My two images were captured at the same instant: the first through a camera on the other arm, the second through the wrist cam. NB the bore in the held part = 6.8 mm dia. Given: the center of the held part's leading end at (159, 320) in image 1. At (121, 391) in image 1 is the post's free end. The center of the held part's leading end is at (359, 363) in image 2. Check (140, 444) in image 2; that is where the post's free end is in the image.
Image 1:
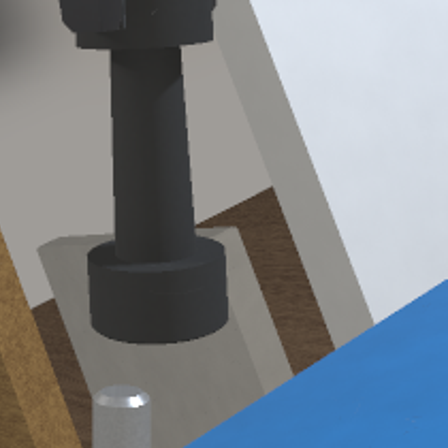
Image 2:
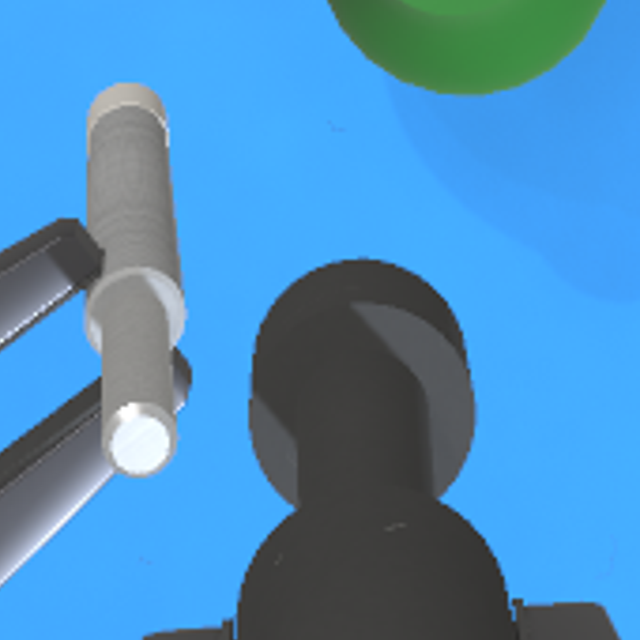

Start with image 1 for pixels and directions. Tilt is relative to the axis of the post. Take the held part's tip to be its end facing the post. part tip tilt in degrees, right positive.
3

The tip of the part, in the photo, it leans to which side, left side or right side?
right

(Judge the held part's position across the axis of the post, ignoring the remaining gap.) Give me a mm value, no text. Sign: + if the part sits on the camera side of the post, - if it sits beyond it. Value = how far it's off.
-19

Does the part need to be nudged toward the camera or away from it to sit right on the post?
Toward it

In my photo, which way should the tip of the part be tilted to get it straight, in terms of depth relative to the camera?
Toward the camera

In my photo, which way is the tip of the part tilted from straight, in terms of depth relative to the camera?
Away from the camera

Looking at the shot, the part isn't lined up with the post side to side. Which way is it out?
Right
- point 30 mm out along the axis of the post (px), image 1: (121, 124)
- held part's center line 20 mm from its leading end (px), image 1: (151, 168)
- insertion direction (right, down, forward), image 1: [0.00, 1.00, -0.06]
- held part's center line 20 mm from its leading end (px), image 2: (366, 488)
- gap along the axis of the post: 3 mm
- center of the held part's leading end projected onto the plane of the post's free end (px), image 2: (354, 346)
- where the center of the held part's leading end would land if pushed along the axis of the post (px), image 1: (159, 347)

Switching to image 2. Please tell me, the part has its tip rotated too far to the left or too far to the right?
Too far to the right.

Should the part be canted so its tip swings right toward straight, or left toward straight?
Left
